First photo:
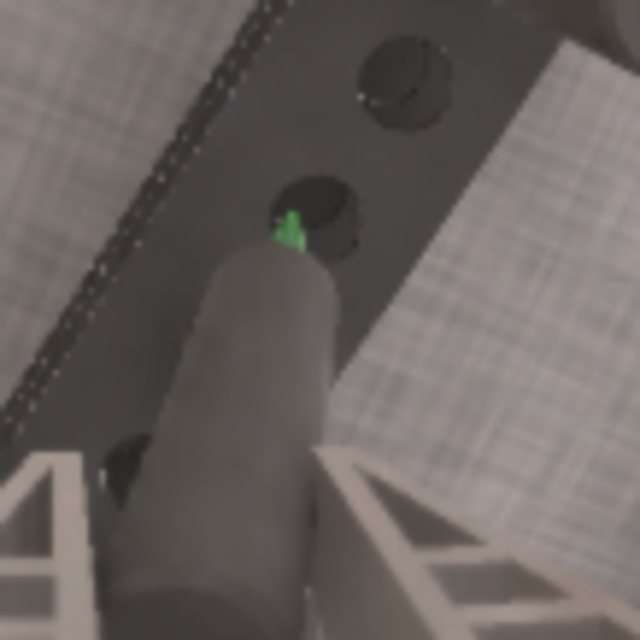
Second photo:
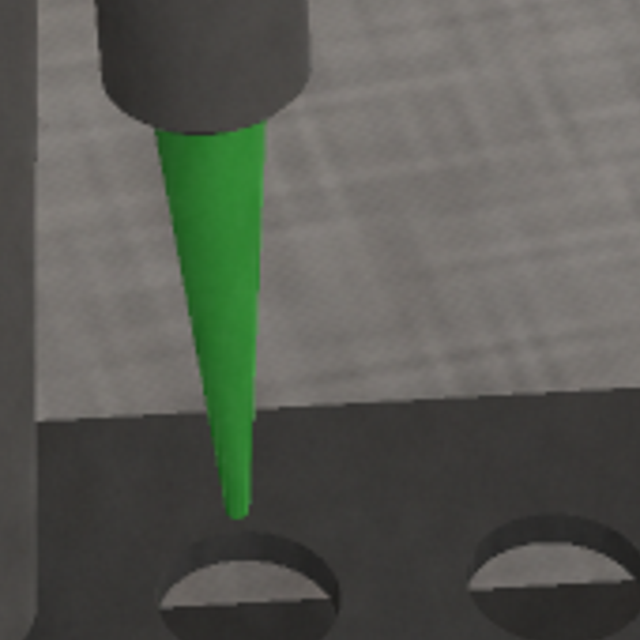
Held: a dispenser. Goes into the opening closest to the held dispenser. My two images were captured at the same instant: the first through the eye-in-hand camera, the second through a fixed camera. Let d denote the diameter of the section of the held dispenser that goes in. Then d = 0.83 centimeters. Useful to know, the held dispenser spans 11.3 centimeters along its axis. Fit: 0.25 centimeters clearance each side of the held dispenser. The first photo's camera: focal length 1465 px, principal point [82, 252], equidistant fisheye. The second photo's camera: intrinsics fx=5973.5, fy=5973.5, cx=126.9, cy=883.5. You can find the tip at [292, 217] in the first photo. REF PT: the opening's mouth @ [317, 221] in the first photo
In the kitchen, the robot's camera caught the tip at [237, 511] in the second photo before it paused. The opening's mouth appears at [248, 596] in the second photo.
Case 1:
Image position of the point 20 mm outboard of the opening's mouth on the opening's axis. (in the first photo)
[331, 261]

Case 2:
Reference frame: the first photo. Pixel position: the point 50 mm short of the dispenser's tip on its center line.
[264, 339]

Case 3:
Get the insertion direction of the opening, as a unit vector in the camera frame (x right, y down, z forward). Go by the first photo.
[0.07, -0.27, 0.96]

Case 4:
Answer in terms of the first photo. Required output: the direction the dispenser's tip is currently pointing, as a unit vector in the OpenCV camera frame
[0.19, -0.27, 0.94]

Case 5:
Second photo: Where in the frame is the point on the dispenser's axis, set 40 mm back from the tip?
[204, 49]

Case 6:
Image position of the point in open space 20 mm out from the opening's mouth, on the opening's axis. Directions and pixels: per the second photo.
[256, 395]

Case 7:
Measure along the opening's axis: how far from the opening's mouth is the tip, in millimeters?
4.6 mm

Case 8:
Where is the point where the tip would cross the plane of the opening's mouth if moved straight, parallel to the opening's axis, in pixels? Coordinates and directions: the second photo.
[235, 556]

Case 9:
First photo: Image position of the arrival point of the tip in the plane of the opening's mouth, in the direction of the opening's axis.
[289, 209]

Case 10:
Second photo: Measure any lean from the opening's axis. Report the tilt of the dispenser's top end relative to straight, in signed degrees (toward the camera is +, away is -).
-6°

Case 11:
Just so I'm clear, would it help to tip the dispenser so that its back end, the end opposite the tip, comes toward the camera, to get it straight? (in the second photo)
Yes

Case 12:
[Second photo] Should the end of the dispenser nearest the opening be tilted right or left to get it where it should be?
left

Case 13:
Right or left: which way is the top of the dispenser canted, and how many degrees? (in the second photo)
Left, 5 degrees

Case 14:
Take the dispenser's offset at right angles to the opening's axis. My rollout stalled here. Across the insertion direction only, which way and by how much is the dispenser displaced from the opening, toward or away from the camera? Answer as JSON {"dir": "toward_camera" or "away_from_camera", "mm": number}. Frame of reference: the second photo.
{"dir": "away_from_camera", "mm": 4.0}

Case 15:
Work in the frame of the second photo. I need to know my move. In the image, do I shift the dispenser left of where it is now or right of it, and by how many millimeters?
Right of it, 1.0 mm

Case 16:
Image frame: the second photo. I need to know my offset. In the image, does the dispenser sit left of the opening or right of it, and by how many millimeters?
Left of it, 1.0 mm
